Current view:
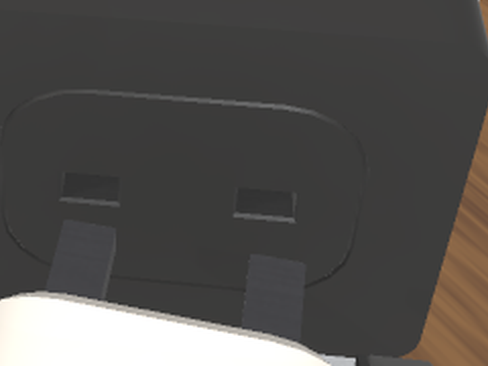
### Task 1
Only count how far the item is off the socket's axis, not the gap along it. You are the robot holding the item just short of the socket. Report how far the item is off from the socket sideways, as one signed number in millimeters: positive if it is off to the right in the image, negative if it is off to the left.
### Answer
+0.9 mm

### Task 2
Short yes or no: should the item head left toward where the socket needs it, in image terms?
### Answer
Yes

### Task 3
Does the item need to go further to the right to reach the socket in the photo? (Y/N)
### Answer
N

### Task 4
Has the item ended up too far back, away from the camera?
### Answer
No

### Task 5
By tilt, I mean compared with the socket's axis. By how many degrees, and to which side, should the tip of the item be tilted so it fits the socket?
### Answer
6.2° to the left

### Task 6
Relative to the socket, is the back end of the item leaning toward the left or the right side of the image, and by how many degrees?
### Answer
Toward the left side, 6.2 degrees

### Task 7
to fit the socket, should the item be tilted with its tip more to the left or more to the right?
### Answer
left
